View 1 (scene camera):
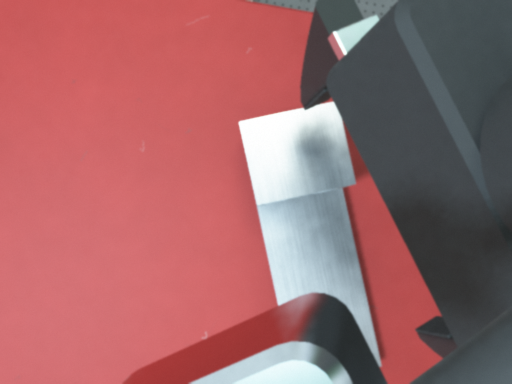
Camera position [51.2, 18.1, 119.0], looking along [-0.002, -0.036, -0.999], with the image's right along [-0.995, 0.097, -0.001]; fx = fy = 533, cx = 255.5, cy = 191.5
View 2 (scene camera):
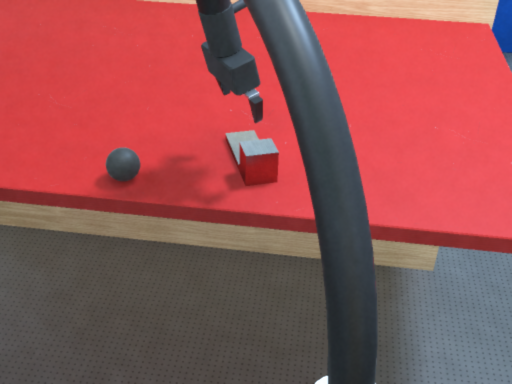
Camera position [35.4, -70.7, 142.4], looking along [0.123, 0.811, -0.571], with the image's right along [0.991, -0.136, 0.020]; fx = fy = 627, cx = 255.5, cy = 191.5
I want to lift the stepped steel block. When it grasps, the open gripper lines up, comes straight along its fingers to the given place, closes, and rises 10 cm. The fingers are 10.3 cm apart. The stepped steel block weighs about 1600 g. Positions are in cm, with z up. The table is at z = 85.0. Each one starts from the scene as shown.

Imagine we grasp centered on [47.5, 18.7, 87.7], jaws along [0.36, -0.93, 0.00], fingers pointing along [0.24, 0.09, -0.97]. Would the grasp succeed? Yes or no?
No

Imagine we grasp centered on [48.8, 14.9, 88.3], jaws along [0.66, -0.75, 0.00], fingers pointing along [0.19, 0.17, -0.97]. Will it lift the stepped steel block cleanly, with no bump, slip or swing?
No
